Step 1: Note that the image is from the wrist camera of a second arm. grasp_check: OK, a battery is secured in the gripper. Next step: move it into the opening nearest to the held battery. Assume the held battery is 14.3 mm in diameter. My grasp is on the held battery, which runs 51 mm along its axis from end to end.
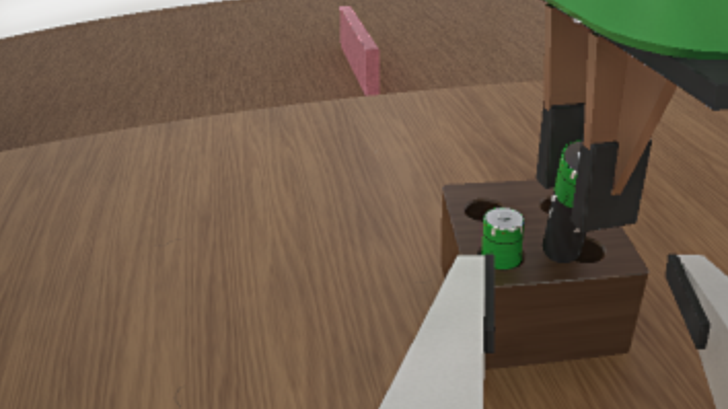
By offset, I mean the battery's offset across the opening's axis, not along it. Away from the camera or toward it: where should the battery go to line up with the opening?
Away from it

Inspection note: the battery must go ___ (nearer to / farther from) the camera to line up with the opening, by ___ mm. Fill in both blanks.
Farther from, 4.6 mm

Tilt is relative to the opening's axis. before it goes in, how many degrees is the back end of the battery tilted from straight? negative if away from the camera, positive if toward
+21.3°

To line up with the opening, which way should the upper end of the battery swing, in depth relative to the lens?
Away from the lens

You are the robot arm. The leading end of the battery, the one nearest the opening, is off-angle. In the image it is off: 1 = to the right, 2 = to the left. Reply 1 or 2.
2

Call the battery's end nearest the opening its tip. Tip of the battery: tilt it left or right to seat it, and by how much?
Right by 4.4°

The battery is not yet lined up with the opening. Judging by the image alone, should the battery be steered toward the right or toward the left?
Toward the right

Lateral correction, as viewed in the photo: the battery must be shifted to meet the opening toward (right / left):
Right

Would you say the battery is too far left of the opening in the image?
Yes
